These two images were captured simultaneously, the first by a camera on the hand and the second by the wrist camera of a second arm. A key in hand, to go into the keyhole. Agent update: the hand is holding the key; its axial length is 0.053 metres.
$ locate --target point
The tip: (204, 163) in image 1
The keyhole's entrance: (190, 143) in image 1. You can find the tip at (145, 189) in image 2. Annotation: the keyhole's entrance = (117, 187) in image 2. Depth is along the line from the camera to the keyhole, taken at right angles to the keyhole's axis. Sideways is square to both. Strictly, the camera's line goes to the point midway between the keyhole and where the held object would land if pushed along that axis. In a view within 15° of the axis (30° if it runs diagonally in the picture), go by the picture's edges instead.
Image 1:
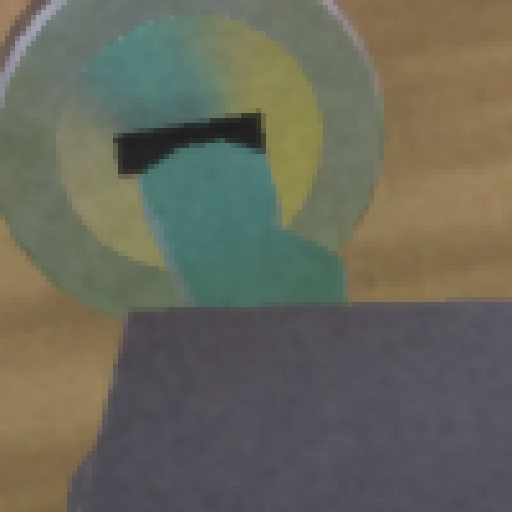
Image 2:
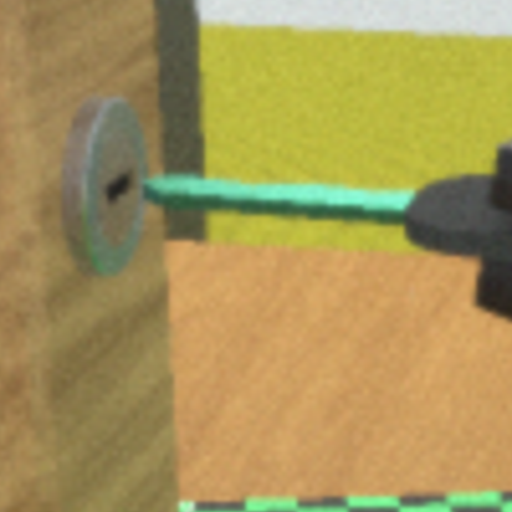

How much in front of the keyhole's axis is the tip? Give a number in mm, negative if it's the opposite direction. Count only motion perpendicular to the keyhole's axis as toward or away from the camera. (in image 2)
0
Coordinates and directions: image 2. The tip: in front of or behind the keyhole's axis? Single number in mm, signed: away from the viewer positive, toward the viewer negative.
0
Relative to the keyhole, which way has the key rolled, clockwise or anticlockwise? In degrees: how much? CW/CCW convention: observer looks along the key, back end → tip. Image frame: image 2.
0°
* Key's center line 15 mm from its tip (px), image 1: (258, 269)
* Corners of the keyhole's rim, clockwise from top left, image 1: (112, 135), (261, 110), (267, 152), (119, 177)
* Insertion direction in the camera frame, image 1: [-0.25, -0.40, 0.88]
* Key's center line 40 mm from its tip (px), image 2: (498, 214)
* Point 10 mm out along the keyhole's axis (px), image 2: (204, 194)
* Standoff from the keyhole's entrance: 3 mm
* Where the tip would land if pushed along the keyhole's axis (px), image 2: (118, 186)
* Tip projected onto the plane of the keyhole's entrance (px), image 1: (193, 142)
